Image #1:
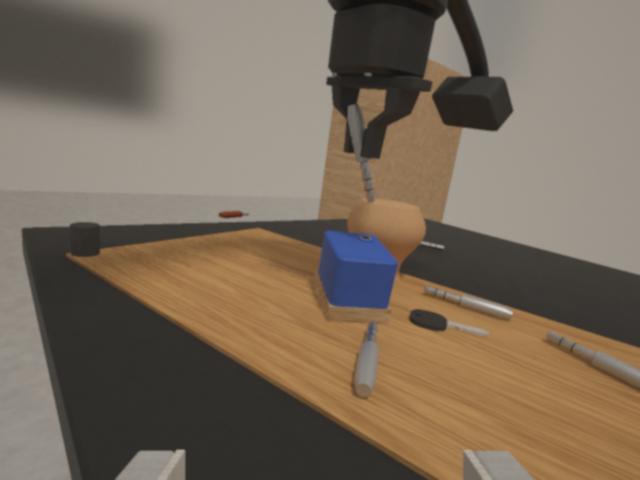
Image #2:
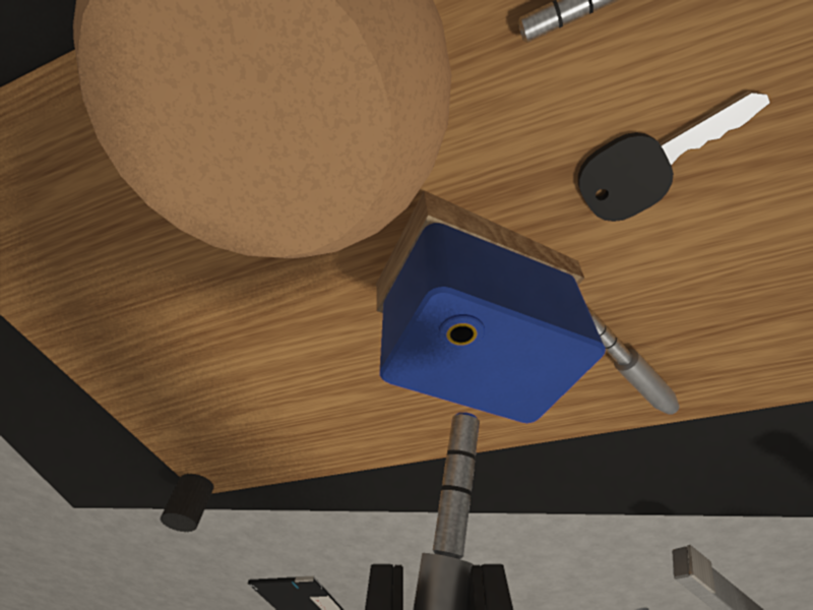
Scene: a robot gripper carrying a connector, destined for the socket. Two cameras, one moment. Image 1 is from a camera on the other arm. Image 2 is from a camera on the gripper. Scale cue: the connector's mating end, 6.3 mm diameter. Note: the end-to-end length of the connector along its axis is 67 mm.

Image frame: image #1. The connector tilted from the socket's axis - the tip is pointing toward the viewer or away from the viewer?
away
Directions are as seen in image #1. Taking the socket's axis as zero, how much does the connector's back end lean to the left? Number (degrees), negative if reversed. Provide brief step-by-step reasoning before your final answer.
Tip at (371, 201)
50 mm back along its center line: (358, 131)
If it were straight, that would be at (385, 129)
The difference has a component of 26.7 px to the left
At about 1.49 px/mm, that's 26.7 / 1.49 = 17.9 mm
Its back end leans asin(17.9 / 50) = 21° that way, so its tip points to the right
Final answer: 21
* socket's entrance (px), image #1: (365, 237)
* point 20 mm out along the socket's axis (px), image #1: (371, 211)
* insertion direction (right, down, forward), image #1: [-0.15, 0.94, 0.32]
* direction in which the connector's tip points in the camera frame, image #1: [0.23, 0.92, 0.32]
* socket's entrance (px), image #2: (461, 334)
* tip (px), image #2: (466, 415)
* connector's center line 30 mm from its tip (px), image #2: (447, 558)
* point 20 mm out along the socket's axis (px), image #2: (468, 391)
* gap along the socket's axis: 27.1 mm
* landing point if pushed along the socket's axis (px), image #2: (457, 334)
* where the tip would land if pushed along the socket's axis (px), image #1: (364, 237)
